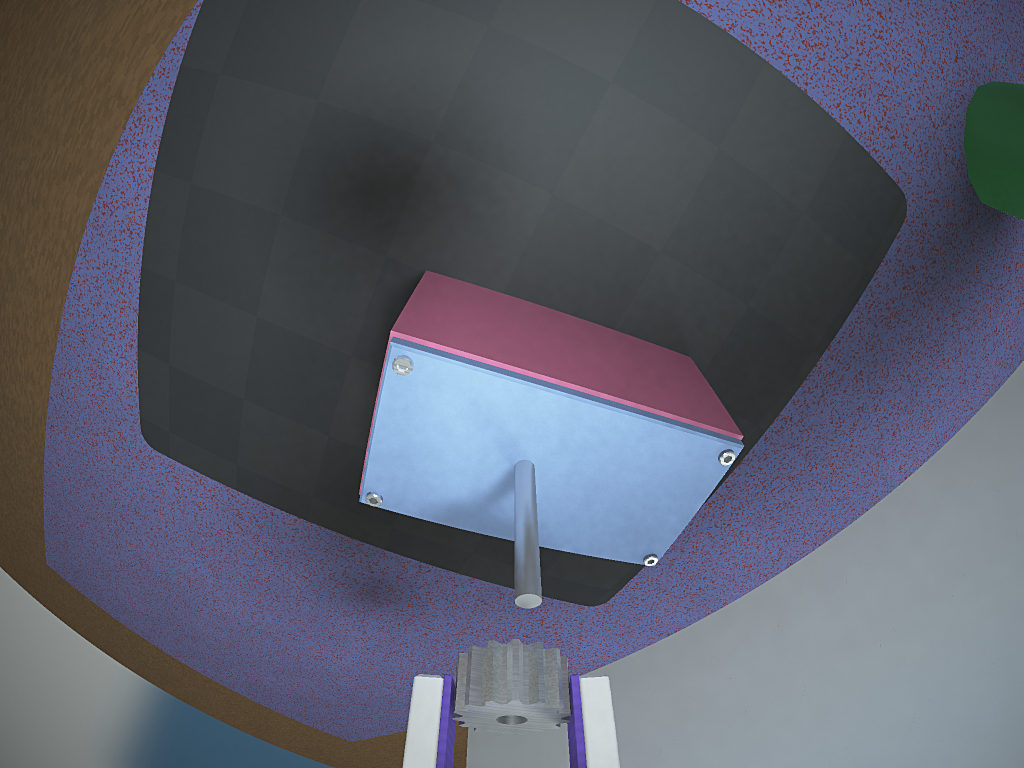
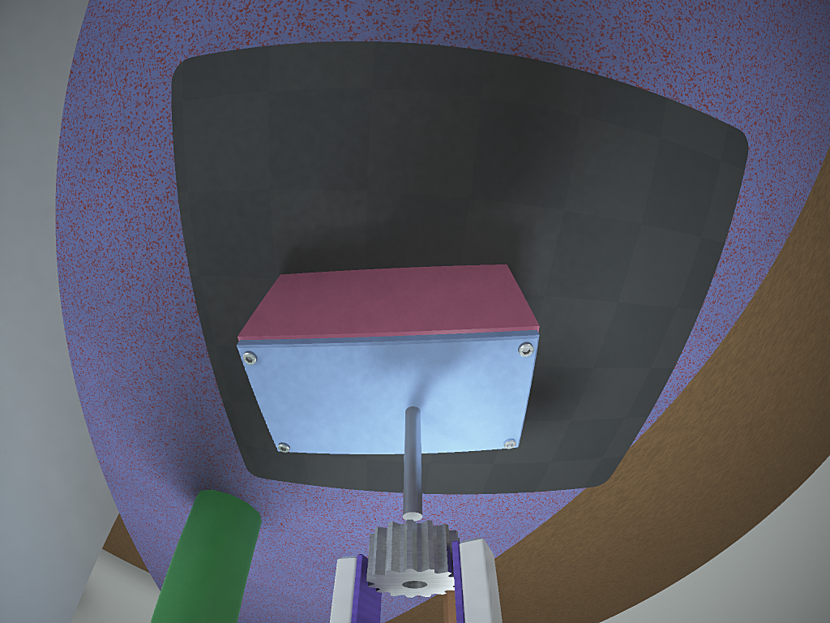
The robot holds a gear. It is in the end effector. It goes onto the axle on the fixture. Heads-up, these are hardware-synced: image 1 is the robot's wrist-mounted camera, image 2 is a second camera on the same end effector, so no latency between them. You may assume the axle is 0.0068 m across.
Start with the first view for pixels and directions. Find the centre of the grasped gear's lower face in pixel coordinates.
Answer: (512, 664)

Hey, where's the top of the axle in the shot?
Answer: (528, 601)

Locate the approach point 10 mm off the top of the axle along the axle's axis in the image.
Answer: (529, 635)

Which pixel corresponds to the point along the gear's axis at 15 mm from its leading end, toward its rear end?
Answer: (511, 718)

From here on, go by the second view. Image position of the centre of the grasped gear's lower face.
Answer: (414, 539)

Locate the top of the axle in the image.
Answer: (412, 516)

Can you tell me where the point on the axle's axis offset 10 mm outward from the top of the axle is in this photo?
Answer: (412, 541)

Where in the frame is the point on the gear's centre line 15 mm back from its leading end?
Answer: (414, 583)

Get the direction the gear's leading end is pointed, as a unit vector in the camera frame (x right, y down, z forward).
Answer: [-0.01, -0.50, 0.87]

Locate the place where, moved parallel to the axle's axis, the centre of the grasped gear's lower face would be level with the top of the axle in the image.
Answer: (414, 503)

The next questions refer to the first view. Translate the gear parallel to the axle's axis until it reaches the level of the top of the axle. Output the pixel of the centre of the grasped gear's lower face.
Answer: (512, 618)

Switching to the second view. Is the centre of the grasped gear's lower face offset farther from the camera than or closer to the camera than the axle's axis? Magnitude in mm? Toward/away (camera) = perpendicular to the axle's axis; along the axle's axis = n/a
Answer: closer, 9.6 mm

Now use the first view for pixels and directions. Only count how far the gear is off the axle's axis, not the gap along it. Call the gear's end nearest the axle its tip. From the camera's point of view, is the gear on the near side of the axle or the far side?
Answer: The far side.

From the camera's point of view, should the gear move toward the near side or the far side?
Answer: Toward the near side.
